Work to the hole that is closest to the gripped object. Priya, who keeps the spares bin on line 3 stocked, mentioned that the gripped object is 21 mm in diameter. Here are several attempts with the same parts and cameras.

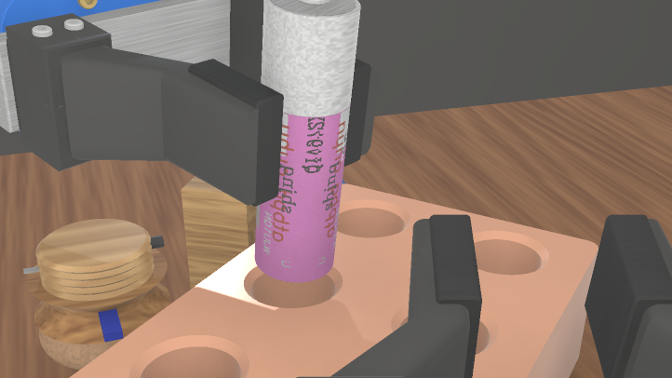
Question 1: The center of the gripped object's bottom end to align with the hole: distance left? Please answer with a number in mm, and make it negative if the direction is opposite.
0.4
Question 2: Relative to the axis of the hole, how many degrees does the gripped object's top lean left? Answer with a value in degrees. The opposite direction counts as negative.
-4
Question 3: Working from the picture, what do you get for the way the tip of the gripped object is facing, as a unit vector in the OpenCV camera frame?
[-0.11, 0.81, 0.57]

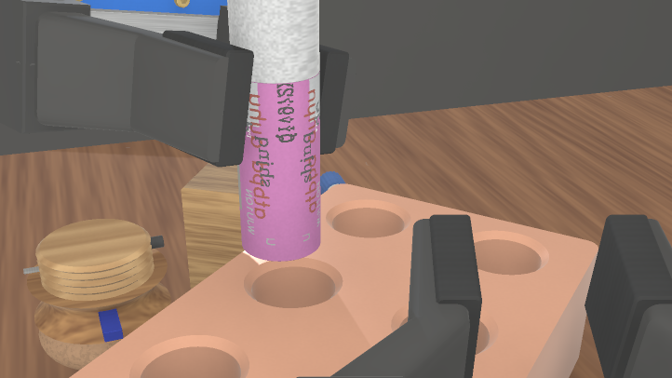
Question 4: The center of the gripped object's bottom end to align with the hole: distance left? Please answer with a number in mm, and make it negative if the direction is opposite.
-2.9
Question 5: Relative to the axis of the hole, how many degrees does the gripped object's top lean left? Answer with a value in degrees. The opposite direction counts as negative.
0
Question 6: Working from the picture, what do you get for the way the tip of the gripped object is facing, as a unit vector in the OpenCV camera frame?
[-0.02, 0.88, 0.48]

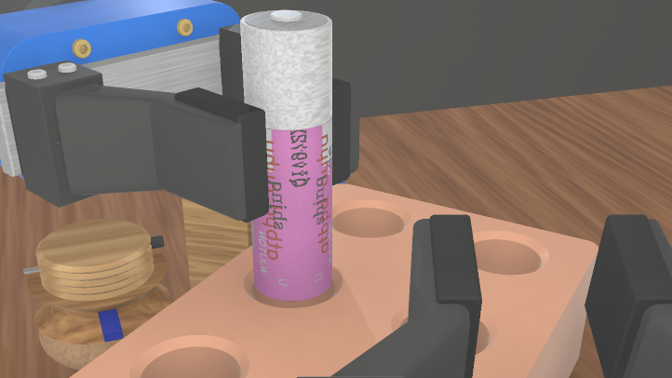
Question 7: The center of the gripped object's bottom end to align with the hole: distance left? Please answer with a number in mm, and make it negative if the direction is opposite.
0.0
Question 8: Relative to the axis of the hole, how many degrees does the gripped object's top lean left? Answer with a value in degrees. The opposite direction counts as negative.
0
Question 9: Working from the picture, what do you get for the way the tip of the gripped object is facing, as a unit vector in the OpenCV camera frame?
[-0.02, 0.87, 0.48]

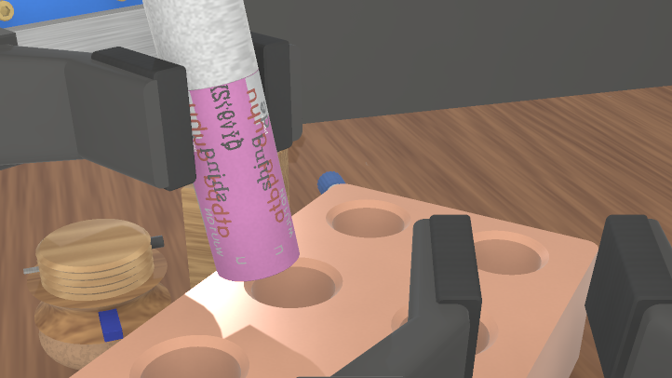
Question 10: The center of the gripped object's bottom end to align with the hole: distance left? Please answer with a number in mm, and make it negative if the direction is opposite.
-8.8
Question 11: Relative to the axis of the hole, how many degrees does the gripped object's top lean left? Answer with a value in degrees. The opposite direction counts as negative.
10
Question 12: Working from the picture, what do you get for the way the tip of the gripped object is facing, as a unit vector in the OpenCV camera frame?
[0.16, 0.89, 0.42]

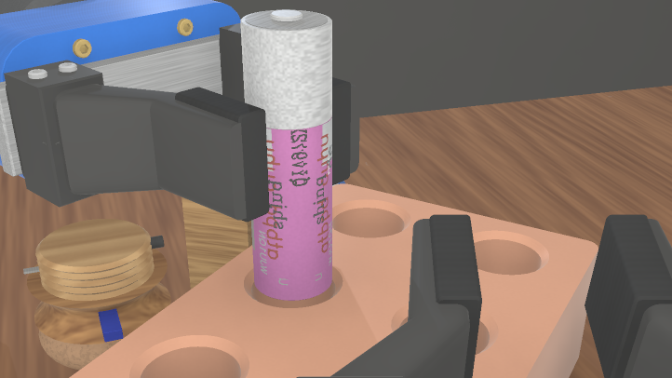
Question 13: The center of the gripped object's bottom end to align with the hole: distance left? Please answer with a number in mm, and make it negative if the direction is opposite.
0.0
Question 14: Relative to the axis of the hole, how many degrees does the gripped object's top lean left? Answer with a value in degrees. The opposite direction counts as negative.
0
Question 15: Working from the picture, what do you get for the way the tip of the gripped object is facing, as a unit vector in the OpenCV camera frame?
[-0.02, 0.88, 0.48]

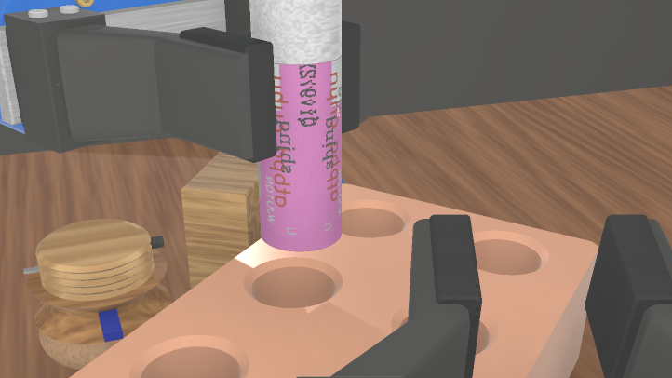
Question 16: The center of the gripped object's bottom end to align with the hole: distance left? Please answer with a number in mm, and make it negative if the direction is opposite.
2.4
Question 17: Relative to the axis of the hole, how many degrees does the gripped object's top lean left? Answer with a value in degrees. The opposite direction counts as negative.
0
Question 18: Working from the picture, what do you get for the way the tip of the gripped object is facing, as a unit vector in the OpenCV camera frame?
[-0.02, 0.89, 0.45]

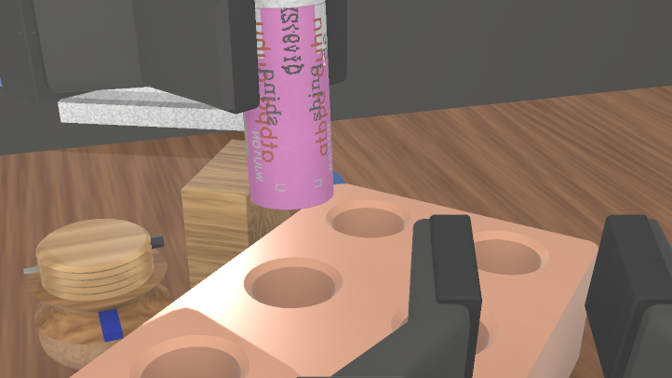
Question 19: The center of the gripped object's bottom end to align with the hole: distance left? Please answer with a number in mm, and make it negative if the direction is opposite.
0.3
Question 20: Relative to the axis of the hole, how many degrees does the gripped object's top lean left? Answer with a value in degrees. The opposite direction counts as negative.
2
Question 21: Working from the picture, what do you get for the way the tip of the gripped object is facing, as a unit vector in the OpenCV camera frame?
[0.02, 0.91, 0.41]
